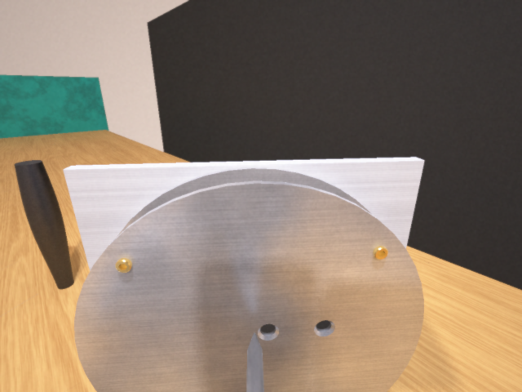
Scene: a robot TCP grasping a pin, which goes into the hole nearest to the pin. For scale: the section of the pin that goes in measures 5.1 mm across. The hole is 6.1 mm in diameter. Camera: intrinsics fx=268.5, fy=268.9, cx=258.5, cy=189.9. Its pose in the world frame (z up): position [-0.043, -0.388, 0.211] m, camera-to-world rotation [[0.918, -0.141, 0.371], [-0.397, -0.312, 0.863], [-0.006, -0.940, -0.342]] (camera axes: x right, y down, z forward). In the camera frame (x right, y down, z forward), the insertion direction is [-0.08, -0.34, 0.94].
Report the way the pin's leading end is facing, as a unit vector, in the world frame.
[0.37, 0.92, -0.09]

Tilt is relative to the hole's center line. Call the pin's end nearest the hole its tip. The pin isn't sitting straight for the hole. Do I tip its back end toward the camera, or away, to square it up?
Away

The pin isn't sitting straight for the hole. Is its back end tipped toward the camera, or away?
Toward

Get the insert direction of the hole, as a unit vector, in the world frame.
[0.33, 0.95, 0.00]

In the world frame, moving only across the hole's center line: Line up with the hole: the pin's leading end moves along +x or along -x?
+x

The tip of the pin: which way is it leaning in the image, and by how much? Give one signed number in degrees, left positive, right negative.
-2°

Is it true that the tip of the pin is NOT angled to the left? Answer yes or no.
yes

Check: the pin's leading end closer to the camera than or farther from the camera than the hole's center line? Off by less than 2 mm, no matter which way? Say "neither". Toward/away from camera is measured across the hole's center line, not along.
closer

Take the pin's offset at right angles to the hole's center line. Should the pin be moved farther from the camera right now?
Yes

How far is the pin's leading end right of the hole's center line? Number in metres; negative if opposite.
-0.0052

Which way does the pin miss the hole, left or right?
left

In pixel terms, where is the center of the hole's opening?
[268, 332]

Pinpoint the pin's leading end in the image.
[254, 333]

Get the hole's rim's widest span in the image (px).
16

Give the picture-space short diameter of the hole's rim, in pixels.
12

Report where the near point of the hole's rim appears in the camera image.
[267, 326]

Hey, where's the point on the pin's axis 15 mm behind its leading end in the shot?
[255, 370]

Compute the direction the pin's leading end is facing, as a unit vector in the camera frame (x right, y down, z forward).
[-0.03, -0.26, 0.97]

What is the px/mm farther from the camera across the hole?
2.0

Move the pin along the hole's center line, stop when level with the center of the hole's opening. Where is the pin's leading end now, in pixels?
[253, 324]
